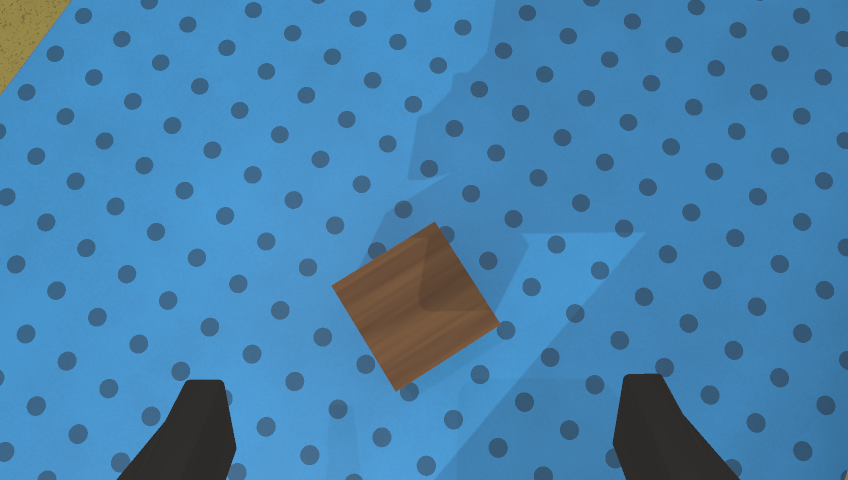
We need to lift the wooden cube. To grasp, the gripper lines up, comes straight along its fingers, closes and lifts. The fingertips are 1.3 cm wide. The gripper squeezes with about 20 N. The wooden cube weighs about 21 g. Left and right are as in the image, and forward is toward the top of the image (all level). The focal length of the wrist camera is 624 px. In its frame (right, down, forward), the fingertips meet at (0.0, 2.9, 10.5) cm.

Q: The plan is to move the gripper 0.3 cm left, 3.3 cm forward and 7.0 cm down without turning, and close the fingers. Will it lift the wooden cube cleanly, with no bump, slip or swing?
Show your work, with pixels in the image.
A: Open fingertips: (301, 264) and (527, 261)
Their height above the table: 2.2 cm
Way in: clear.
The fingers overlap it by 1.8 cm from their tips.
Width at the pads: 4.3 cm
Once gripped, the pads press on it about 15° from head-on.
Weight: about 21 g
Center of mass: (416, 307)
The pads can hold that.
Answer: Yes.

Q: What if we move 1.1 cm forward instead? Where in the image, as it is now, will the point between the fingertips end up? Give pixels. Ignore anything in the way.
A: (424, 347)
